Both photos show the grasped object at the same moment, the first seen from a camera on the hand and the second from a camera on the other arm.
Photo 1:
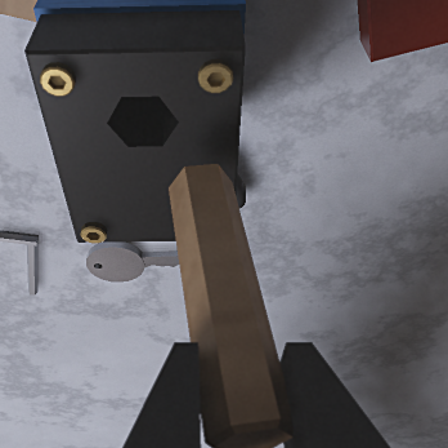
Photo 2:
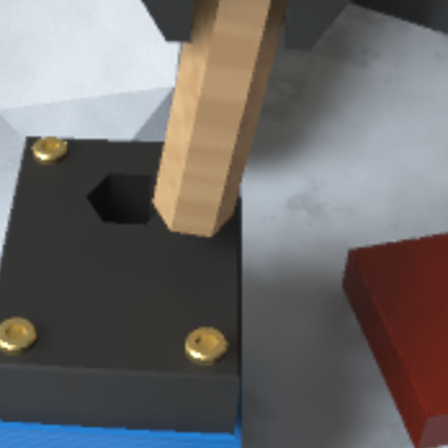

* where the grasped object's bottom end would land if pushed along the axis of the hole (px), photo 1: (199, 159)
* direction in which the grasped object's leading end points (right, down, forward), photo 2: [-0.10, 0.69, 0.71]
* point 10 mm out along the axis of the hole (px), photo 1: (139, 154)
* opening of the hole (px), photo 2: (127, 198)
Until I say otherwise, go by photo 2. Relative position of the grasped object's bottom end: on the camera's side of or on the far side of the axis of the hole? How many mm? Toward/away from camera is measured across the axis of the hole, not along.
camera's side, 11 mm
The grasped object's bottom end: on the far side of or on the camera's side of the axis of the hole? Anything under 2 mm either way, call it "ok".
camera's side
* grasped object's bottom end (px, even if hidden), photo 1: (200, 182)
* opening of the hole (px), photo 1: (142, 122)
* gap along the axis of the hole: 7 mm
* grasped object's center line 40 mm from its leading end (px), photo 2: (235, 21)
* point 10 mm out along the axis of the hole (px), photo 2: (126, 156)
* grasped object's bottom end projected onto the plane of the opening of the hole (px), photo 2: (190, 242)
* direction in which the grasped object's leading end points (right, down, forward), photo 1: [-0.13, -0.71, 0.69]
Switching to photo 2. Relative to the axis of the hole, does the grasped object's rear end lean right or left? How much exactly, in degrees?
right, 7 degrees
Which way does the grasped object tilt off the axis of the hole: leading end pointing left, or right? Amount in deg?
left, 7 degrees
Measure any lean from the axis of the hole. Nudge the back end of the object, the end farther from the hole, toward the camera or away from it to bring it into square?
Away from it
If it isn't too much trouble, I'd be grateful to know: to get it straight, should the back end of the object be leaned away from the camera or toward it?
Away
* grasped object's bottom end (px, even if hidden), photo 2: (192, 212)
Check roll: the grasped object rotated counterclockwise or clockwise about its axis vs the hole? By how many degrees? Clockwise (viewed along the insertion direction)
clockwise, 1 degree
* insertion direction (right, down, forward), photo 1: [0.00, -0.69, 0.72]
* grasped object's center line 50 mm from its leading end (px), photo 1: (250, 432)
